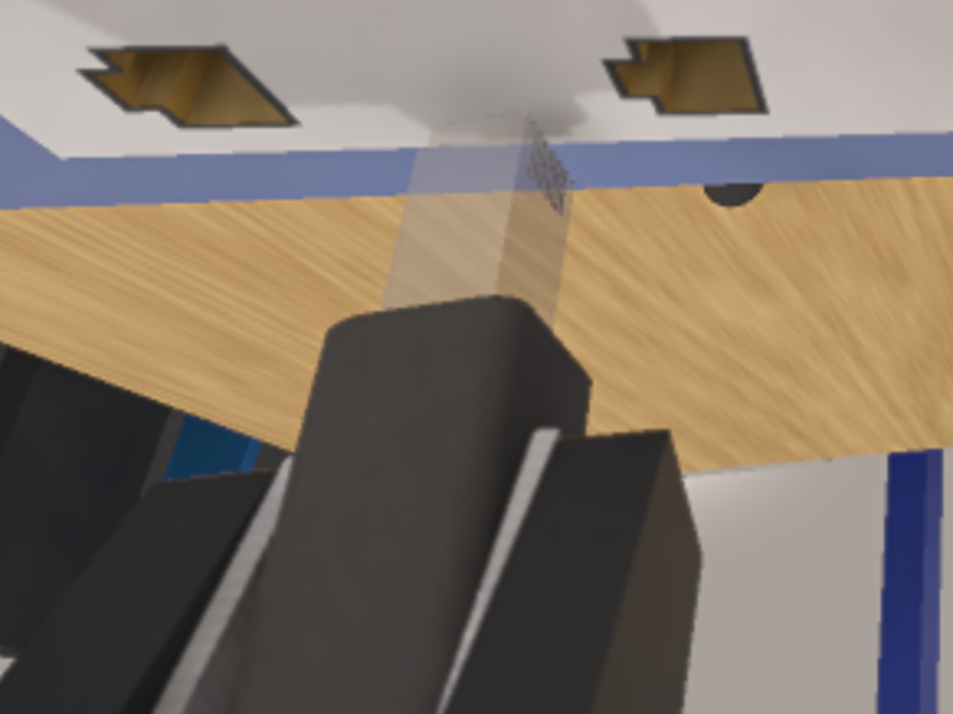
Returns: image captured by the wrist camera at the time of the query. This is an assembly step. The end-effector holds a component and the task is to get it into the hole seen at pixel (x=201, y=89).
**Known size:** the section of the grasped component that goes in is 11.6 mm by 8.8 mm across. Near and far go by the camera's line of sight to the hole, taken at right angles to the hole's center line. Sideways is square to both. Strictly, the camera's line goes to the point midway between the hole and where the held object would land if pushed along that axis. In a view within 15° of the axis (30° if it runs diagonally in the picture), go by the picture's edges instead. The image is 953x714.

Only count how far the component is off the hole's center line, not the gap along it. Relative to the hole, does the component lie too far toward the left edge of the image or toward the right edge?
It lies too far toward the right edge.

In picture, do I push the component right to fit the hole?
No

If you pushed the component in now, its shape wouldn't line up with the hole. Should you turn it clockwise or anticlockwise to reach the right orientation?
Turn it clockwise.

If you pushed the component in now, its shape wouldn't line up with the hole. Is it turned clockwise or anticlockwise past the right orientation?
It's turned anticlockwise past it.

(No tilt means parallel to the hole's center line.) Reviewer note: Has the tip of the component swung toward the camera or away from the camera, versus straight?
The tip has swung 7° away from the camera.

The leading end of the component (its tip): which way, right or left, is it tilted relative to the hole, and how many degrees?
Left, 2°

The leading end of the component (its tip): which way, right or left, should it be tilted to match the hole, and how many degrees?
Right, 2°
